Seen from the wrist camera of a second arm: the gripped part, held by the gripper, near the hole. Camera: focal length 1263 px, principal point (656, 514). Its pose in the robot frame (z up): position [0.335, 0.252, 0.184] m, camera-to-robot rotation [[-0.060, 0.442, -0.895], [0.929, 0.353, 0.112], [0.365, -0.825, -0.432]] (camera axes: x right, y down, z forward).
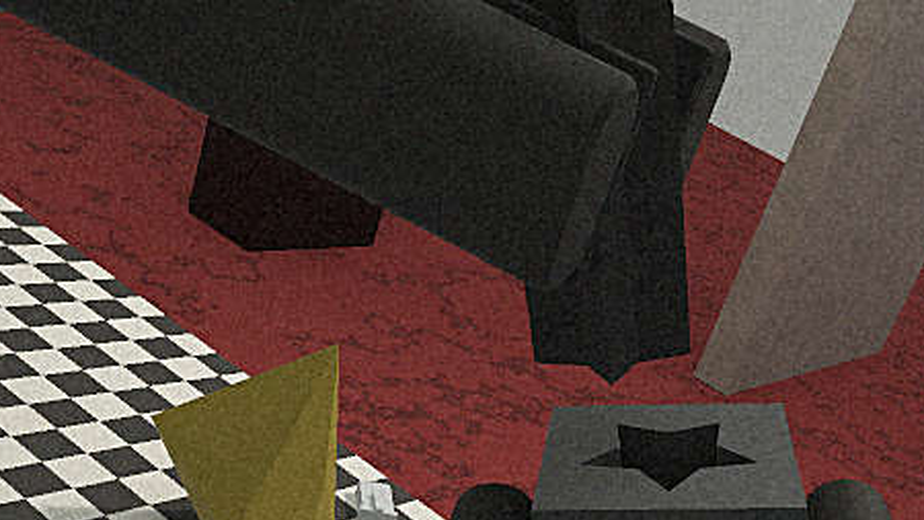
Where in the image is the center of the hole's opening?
(668, 451)
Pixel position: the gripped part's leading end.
(613, 348)
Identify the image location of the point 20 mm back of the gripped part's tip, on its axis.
(595, 148)
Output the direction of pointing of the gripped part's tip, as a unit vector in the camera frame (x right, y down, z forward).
[0.06, 0.81, 0.58]
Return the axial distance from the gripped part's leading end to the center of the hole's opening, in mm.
10
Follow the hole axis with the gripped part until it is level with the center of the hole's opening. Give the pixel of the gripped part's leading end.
(616, 441)
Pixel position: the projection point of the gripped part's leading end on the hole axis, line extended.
(667, 357)
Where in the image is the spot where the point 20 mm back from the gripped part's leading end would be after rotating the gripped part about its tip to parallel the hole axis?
(606, 138)
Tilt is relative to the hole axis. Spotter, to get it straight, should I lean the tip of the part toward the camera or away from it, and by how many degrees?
Toward the camera, 9°
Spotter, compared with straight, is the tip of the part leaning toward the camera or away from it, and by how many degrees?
Away from the camera, 9°
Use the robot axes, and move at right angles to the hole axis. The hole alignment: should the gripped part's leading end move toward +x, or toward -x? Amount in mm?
3 mm +x
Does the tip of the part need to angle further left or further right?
Further left
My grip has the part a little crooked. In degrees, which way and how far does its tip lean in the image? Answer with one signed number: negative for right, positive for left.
-3°
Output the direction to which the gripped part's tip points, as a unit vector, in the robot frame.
[-0.16, 0.41, -0.90]
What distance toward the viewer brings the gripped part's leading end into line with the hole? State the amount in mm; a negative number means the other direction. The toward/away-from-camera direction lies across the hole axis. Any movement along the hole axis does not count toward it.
3
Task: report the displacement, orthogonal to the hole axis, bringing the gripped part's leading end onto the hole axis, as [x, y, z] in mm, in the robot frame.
[2.6, 5.1, 2.1]
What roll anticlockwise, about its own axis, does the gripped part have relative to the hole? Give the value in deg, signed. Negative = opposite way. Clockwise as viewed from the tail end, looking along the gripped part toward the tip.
1
